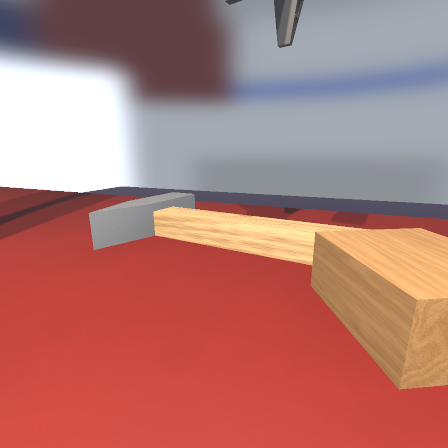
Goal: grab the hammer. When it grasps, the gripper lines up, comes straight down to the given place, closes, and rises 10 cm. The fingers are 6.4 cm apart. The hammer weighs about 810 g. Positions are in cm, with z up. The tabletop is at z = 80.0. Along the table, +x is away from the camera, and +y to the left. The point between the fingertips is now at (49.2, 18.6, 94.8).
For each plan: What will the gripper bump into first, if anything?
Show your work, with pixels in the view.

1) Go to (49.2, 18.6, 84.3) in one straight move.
Path of the gripper's tip: (264, 27) to (259, 204)
Height above the table: 14.8 cm to 4.3 cm
Nothing is in the way.
Answer: Nothing
